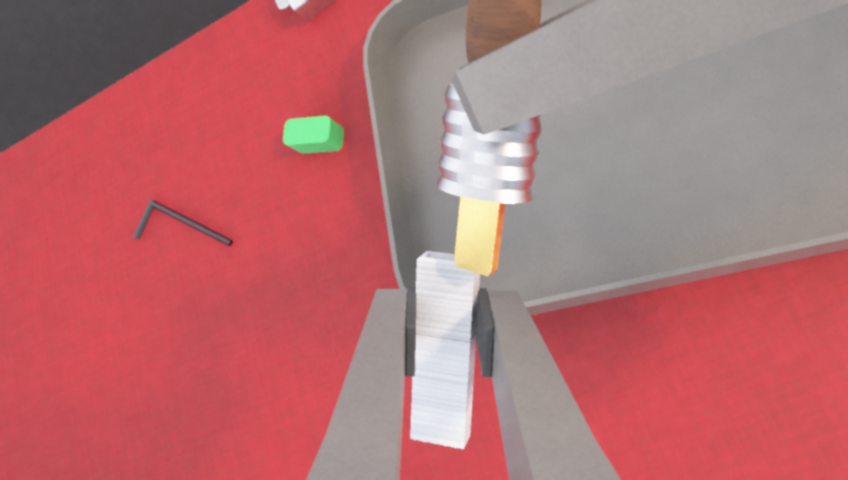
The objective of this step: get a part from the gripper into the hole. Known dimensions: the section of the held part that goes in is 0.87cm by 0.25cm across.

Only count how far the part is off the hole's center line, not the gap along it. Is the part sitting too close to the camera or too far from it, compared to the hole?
Too close
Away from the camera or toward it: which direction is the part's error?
Toward the camera.
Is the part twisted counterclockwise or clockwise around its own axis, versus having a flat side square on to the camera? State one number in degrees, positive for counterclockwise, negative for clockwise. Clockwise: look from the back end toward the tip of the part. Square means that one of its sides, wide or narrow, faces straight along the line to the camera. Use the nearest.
-29.8
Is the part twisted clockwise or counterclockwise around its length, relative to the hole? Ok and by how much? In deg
Clockwise, 18.8°
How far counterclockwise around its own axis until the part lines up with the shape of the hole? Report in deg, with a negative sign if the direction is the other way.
18.8
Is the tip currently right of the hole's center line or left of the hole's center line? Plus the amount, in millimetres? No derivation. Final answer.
Right, 5 mm
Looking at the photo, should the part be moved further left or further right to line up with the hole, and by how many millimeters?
Further left, 5 mm
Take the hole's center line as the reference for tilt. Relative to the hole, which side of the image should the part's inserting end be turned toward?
Right
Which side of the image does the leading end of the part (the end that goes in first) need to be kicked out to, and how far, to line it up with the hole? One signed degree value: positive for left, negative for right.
-2.7°
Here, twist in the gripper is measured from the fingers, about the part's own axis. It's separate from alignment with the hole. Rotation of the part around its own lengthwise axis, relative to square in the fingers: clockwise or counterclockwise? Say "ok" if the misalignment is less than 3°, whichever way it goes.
Clockwise
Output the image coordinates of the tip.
(474, 270)
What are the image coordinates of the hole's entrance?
(449, 257)
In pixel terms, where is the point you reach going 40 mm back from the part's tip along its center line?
(497, 63)
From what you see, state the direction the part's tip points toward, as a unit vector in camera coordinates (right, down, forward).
[-0.08, 0.95, 0.29]
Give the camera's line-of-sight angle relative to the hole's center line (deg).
74.2°
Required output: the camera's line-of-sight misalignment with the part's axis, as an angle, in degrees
71.4°
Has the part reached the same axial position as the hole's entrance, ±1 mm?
Yes
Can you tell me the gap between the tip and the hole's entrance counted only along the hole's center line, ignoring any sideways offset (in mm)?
0 mm
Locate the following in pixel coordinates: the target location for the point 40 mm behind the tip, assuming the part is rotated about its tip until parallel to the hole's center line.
(487, 63)
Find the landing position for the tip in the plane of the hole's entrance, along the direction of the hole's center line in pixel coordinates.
(474, 272)
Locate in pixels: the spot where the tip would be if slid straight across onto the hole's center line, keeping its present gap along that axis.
(449, 255)
